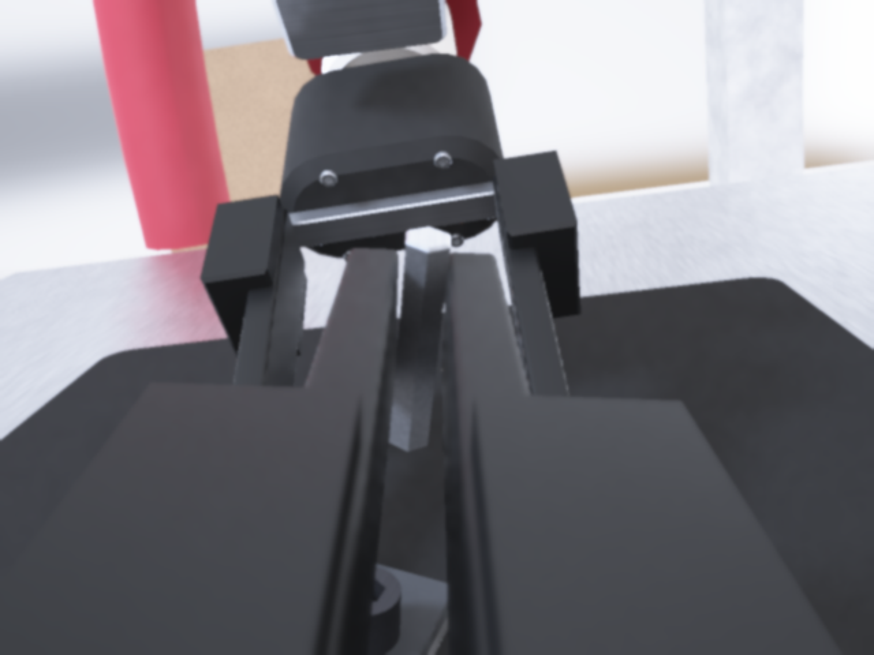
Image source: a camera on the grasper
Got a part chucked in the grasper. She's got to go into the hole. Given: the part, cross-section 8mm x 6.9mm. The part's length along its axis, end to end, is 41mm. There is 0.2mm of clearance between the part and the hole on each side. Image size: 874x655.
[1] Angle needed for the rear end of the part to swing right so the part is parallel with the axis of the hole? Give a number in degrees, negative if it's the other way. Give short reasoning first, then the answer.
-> Tip at (408, 438)
30 mm back along its center line: (422, 299)
If it were straight, that would be at (413, 282)
The difference has a component of 8.5 px right
At about 6.06 px/mm, that's 8.5 / 6.06 = 1.4 mm
Its rear end leans asin(1.4 / 30) = 3° that way, so its tip points left
Answer: -3
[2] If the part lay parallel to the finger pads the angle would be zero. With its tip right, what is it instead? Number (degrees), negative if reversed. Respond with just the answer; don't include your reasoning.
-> -3
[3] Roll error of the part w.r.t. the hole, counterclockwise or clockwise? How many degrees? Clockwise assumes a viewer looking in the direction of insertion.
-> Counterclockwise, 21°
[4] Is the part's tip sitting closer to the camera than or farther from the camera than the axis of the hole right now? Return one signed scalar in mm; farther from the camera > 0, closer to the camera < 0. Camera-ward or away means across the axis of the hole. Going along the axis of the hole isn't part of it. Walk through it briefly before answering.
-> Tip at (408, 438), hole at (364, 589)
Gap along the axis ≈ 33.0 mm
Pushed straight in, it lands at (404, 585)
Its miss has a component of 4.4 px farther from the camera
Scale that way ≈ 3.4 px/mm
Offset = 4.4 / 3.4 = 1.3 mm
Answer: +1.3
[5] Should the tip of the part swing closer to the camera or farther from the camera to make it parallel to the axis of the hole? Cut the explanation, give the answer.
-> Closer
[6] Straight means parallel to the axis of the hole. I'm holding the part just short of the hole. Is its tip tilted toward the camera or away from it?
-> Away from the camera.
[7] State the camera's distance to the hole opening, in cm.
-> 16.8 cm
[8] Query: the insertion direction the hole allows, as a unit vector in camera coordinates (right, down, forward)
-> [-0.04, 0.93, 0.37]
